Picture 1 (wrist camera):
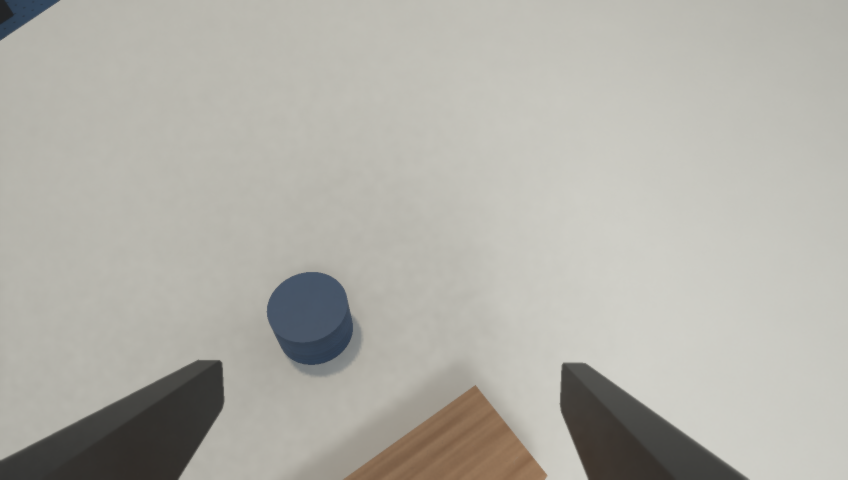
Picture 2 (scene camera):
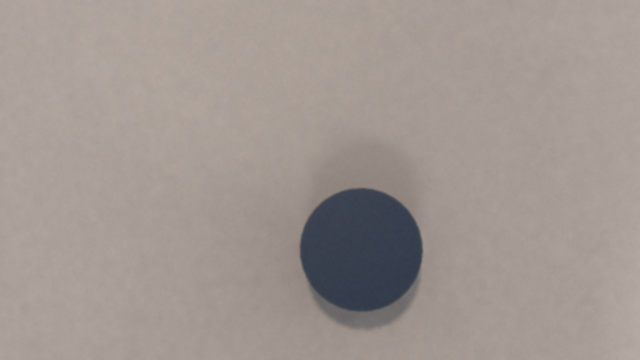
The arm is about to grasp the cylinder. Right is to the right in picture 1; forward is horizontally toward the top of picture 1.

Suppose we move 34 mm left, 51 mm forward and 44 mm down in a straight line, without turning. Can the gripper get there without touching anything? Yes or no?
Yes
